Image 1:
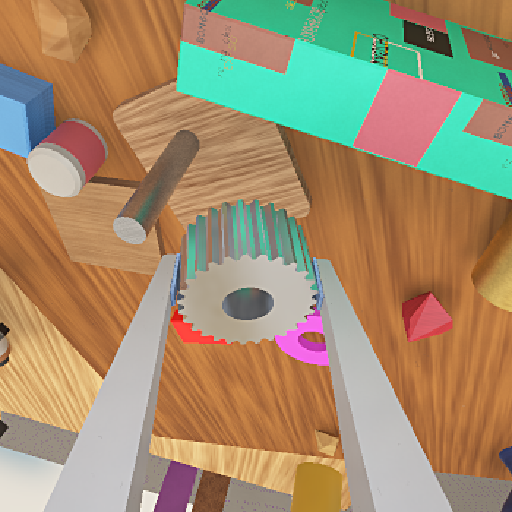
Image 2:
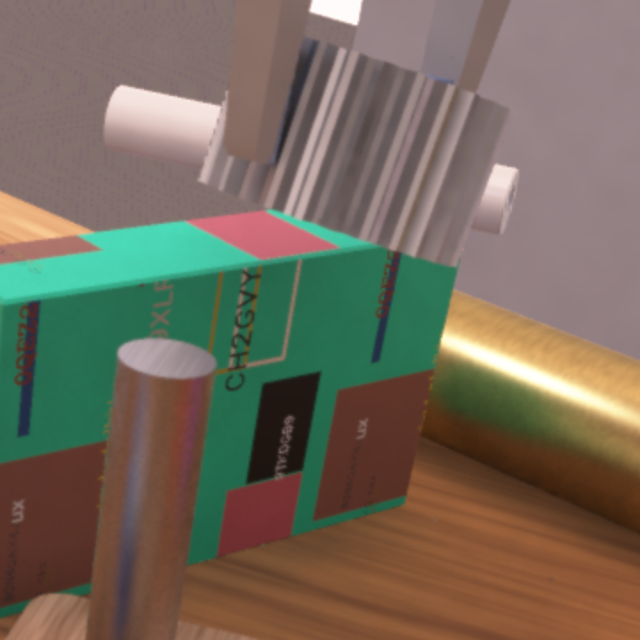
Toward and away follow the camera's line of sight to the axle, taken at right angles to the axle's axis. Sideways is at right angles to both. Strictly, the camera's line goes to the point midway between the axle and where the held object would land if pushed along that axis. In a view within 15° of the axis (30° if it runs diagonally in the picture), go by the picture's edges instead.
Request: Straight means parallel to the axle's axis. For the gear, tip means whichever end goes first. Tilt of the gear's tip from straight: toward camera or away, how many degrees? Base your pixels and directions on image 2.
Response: Toward, 14°
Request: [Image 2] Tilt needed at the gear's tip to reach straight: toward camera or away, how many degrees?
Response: Away, 14°
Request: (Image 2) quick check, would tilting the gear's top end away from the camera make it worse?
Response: yes
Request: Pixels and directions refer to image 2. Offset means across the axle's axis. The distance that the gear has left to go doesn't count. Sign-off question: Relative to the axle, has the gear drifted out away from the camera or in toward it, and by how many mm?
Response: Out away from the camera, 39 mm
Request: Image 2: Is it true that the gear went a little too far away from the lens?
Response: Yes
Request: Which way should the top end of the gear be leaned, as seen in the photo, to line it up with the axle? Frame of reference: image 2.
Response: Left
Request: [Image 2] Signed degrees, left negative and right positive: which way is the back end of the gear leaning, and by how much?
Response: +10°
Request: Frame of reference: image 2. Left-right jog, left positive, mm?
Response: 18 mm
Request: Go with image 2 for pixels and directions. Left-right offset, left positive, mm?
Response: -18 mm
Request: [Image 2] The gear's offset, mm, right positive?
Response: 18 mm
